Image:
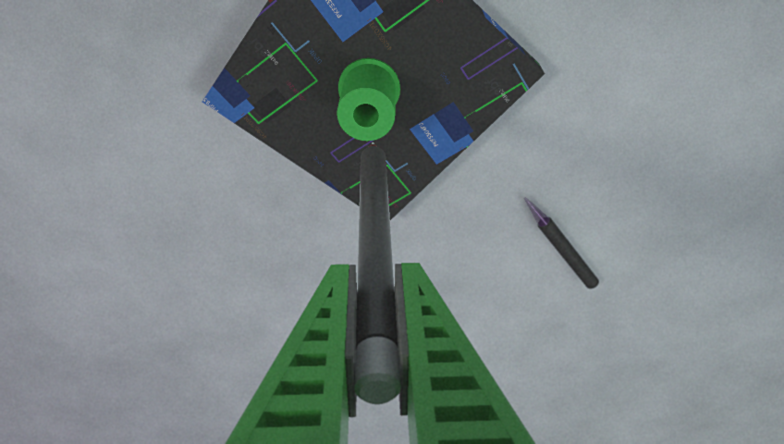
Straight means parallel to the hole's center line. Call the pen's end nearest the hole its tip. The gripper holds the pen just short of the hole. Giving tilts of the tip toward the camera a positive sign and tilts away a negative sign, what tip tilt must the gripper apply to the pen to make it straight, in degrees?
+5°

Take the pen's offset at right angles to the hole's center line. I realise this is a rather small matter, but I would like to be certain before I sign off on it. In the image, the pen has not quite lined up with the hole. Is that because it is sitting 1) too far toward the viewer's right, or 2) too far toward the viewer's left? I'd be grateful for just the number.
1

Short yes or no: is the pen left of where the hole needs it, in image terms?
No

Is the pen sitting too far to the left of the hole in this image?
No

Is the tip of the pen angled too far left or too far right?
Too far left

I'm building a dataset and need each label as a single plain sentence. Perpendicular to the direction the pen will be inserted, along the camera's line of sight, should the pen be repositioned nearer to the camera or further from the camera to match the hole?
It should be repositioned further from the camera.

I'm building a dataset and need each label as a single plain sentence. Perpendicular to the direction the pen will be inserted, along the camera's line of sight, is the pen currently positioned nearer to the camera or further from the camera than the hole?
It is positioned nearer to the camera.

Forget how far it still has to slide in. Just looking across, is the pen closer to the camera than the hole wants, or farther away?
closer
